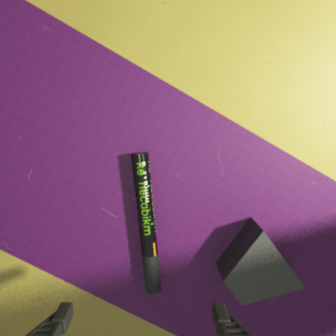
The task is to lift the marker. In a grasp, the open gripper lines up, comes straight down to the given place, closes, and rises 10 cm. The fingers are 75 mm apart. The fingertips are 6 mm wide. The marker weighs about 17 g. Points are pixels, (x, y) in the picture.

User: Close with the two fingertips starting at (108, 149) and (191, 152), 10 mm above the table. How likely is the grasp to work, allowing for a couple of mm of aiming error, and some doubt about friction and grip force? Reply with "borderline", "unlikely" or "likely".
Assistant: borderline
